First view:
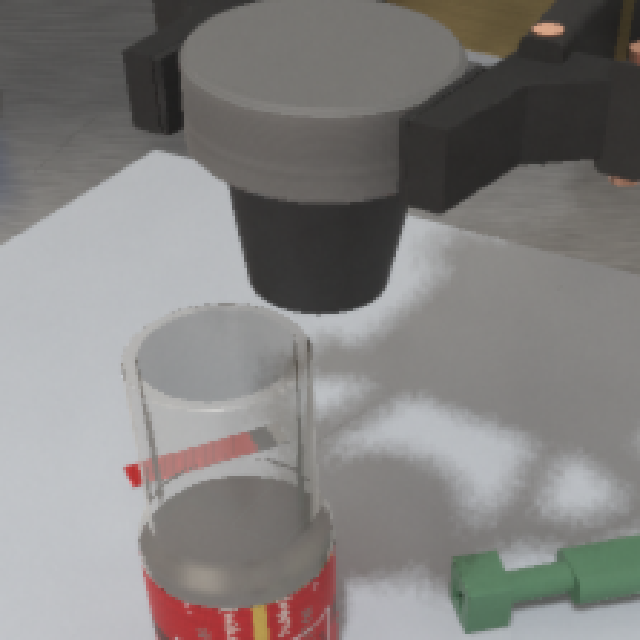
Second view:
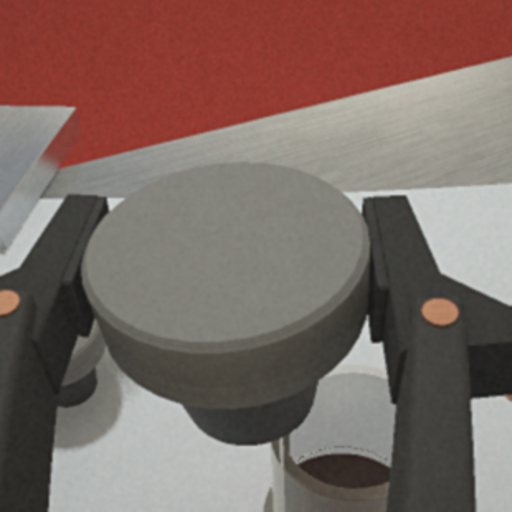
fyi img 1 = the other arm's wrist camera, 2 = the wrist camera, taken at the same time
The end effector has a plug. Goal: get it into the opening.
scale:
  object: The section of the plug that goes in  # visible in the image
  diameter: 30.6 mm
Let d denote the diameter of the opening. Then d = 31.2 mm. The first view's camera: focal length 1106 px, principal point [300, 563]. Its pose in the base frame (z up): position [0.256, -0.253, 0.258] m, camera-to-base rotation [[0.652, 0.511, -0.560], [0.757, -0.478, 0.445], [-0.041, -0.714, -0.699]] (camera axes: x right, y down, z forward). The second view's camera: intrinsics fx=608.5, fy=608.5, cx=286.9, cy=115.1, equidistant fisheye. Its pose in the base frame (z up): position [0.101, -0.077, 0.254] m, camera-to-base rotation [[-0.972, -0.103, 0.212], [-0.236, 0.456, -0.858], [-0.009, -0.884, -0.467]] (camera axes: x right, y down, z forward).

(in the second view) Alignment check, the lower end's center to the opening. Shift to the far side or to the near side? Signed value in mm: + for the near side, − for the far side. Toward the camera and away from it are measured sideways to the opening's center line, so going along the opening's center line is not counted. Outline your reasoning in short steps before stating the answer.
The second view: lower end at [250, 392], opening at [354, 427]
The first view: lower end at [318, 274], opening at [216, 353]
Let g be the gap along the axis, d the offset away from the second view's camera, and s the offset to the right in the second view
s ≈ -21.0 mm
In the second view it looks 4.0 mm out along the axis: 0.55 g + 0.83 d + 0.12 s = 4.0
In the first view it looks 11.4 mm out along the axis: 0.84 g - 0.39 d + 0.39 s = 11.4
Solving: g = 20.6 mm, d = -5.8 mm
Answer: -5.8
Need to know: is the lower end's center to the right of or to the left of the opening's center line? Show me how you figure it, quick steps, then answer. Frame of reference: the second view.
Lower end at [250, 392], opening at [354, 427]
Gap along the axis ≈ 20.7 mm
Pushed straight in, it lands at [255, 447]
Its miss has a component of 99.0 px left
Scale that way ≈ 4.7 px/mm
Offset = 99.0 / 4.7 = 21.1 mm
Answer: left
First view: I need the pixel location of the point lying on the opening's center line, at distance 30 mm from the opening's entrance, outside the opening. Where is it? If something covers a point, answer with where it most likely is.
[200, 205]
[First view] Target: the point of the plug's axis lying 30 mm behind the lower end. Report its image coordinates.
[322, 102]
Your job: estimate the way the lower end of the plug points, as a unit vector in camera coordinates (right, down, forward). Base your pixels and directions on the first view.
[-0.01, 0.69, 0.72]
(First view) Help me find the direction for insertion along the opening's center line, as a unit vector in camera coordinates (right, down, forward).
[0.04, 0.71, 0.70]
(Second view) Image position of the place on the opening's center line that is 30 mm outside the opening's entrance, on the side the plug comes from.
[365, 339]
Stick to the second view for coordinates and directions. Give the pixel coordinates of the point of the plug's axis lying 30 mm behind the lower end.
[229, 278]
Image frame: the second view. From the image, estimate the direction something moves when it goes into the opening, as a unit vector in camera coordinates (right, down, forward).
[0.01, 0.88, 0.47]
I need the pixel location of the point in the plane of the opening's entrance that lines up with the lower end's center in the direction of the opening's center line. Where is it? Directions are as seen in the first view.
[321, 374]
